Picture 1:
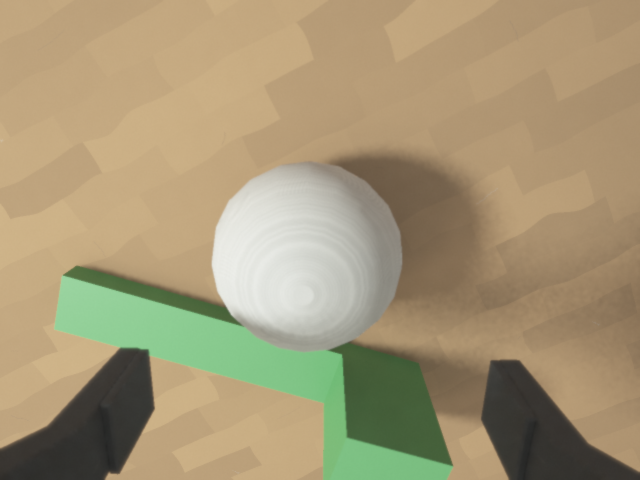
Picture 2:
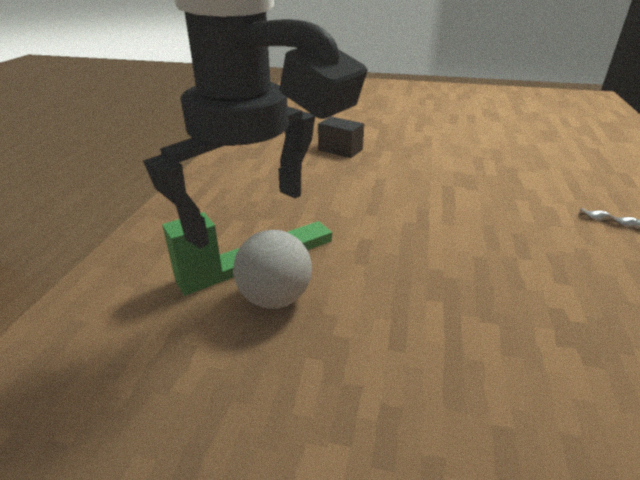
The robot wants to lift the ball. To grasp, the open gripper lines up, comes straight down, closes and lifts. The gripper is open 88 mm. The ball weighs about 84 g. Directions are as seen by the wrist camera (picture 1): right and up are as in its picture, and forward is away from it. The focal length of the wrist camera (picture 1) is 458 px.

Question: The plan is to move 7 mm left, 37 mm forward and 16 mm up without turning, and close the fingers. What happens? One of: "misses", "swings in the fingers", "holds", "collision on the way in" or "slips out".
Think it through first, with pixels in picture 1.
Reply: Open fingertips: [170, 299] and [424, 307]
Their height above the table: 37 mm
Way in: clear.
The fingers overlap it by 26 mm from their tips.
Width at the pads: 60 mm
Once gripped, the pads press on it about 15° from head-on.
Weight: about 84 g
Center of mass: [307, 255], 16 mm horizontally from the middle of where it's gripped
The pads can hold that.
Answer: holds

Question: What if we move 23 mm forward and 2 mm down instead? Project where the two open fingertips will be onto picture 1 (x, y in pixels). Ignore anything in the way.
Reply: [178, 362] and [458, 371]
